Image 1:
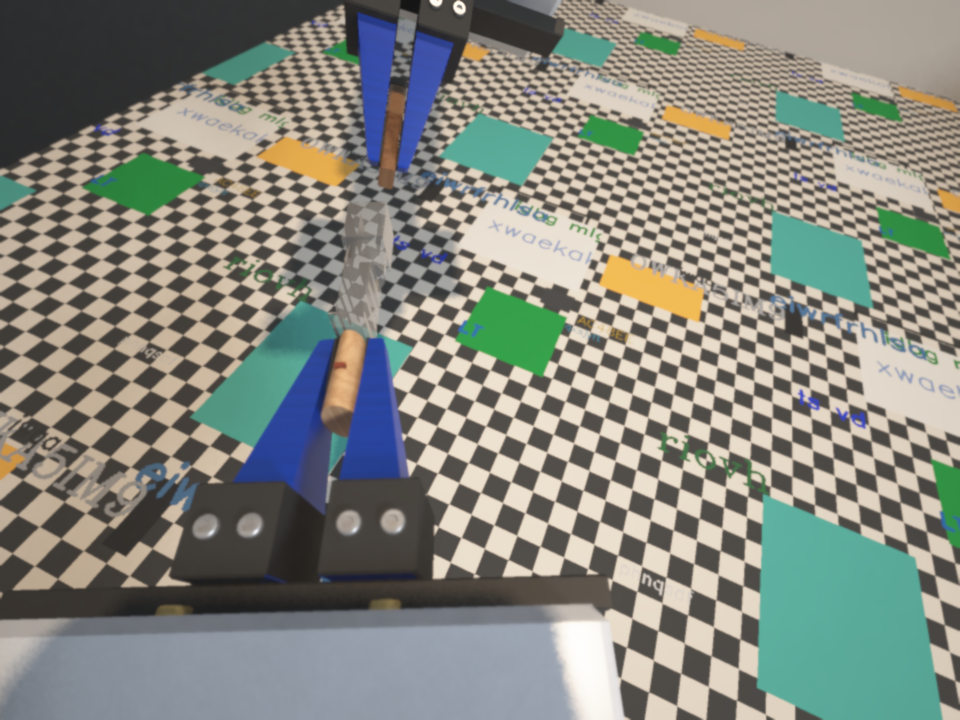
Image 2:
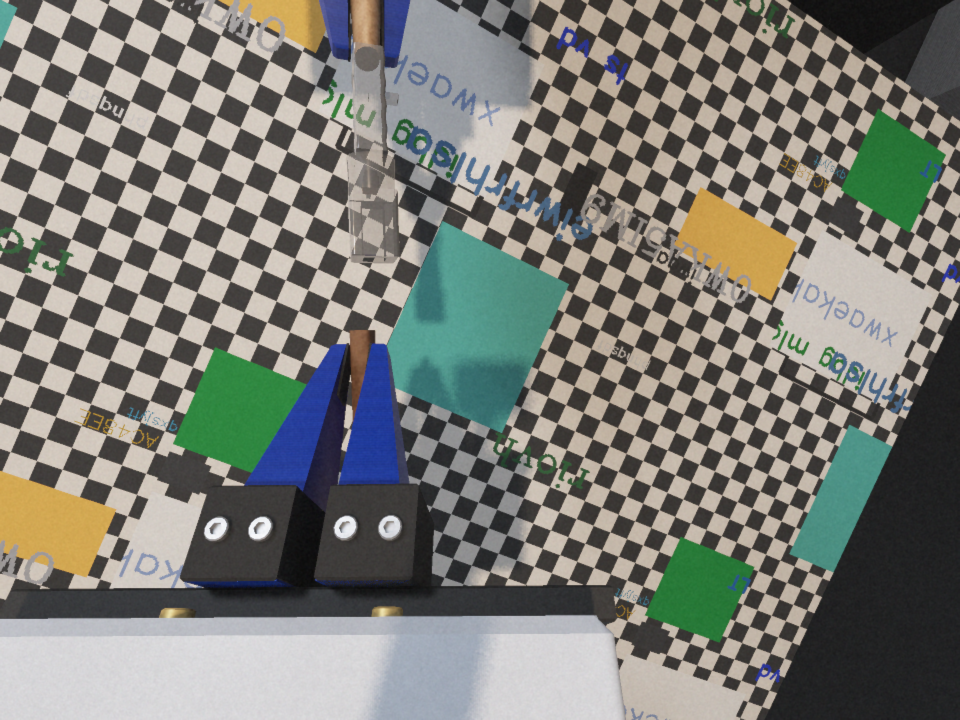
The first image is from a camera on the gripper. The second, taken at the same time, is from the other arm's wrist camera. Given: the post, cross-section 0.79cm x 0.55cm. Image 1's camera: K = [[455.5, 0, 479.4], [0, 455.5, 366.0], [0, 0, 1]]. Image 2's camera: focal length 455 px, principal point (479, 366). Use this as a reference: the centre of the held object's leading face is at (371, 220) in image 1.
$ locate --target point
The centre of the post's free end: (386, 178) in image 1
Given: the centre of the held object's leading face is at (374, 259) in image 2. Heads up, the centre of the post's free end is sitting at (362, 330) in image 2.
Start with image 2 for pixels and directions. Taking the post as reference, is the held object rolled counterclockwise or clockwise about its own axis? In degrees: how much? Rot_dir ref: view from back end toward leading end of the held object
Counterclockwise, 18°
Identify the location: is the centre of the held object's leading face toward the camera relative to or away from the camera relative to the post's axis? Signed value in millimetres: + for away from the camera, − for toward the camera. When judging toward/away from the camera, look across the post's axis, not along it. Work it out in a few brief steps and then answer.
Image 2: leading end at (374, 259), post at (362, 330)
Image 1: leading end at (371, 220), post at (386, 178)
Let g be the gap along the axis, d the offset away from image 2's camera, and s the offset to the right in image 2
s ≈ 3.7 mm
In image 2 it looks 19.4 mm out along the axis: 1.0 g - 0.01 d = 19.4
In image 1 it looks 14.0 mm out along the axis: 0.56 g + 0.8 d + 0.19 s = 14.0
Solving: g = 19.4 mm, d = 3.0 mm
=> +3.0
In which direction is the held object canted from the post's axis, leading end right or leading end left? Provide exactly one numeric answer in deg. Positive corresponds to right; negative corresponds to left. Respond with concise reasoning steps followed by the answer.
Leading end at (374, 259)
50 mm back along its center line: (367, 69)
If it were straight, that would be at (368, 71)
The difference has a component of 0.9 px left
At about 3.87 px/mm, that's 0.9 / 3.87 = 0.2 mm
Its back end leans asin(0.2 / 50) = 0° that way
=> 0
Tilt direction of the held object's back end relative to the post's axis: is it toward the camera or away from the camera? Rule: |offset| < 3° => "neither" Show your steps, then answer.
Leading end at (374, 259)
50 mm back along its center line: (367, 69)
If it were straight, that would be at (368, 71)
The difference has a component of 2.3 px toward the camera
At about 2.11 px/mm, that's 2.3 / 2.11 = 1.1 mm
Its back end leans asin(1.1 / 50) = 1° that way, so its leading end points away from the camera
=> neither
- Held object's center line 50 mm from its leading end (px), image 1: (354, 337)
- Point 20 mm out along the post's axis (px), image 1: (381, 214)
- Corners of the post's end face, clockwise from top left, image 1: (379, 166), (395, 170), (392, 189), (377, 186)
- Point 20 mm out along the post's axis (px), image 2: (360, 255)
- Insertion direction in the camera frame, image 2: [0.01, 1.00, 0.07]
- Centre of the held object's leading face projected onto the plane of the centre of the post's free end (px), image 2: (376, 330)
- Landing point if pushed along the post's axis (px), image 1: (377, 185)
